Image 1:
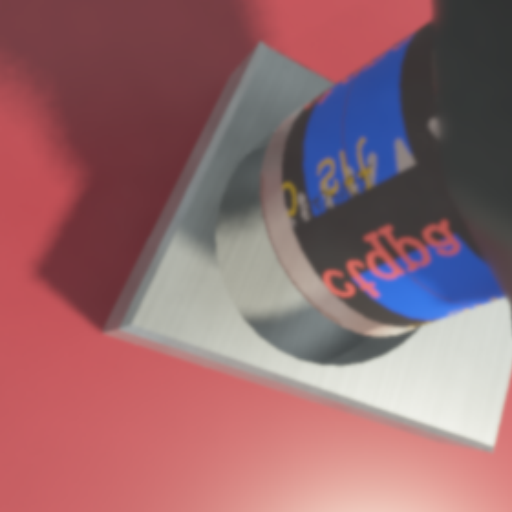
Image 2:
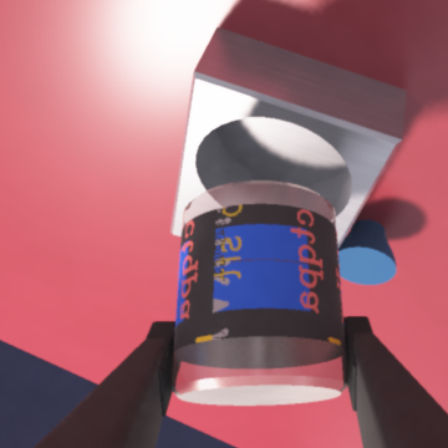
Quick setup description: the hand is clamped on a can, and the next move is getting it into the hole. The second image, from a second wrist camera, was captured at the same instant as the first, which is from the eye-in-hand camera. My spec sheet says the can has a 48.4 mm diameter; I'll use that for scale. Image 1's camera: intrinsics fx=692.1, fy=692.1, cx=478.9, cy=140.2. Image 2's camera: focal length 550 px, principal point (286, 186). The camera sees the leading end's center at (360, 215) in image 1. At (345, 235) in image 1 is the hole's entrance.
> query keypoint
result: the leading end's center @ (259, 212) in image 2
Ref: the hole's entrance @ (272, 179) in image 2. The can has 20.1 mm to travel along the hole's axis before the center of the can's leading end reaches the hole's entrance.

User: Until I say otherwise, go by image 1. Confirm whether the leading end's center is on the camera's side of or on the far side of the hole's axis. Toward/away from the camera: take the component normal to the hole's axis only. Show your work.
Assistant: Image 1: leading end at (360, 215), hole at (345, 235)
Image 2: leading end at (259, 212), hole at (272, 179)
Let g be the gap along the axis, d the offset away from image 1's camera, and s the offset downward in image 1
s ≈ -2.9 mm
In image 1 it looks 4.0 mm out along the axis: 0.42 g + 0.91 d + 0.02 s = 4.0
In image 2 it looks 11.5 mm out along the axis: 0.75 g + 0.51 d + 0.42 s = 11.5
Solving: g = 20.3 mm, d = -4.9 mm
So: Camera's side
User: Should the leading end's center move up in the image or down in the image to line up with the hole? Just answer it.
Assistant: Down
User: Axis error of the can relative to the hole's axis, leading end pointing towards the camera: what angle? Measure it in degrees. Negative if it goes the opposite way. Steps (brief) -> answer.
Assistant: If it were straight, the can would be seen about 26° from end-on
It's seen about 46° from end-on
Its rear end leans 46 - 26 = 20° away from the camera, so its leading end points towards the camera
So: 20
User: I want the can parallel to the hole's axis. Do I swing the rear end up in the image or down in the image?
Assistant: Down
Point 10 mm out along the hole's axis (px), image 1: (364, 229)
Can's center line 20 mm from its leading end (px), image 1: (431, 180)
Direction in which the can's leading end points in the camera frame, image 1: [-0.75, 0.38, 0.54]
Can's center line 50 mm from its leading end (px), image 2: (260, 375)
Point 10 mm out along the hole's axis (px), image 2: (266, 200)
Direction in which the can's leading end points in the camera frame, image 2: [-0.03, -0.89, 0.46]
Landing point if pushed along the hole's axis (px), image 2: (272, 168)
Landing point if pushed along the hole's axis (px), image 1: (322, 230)
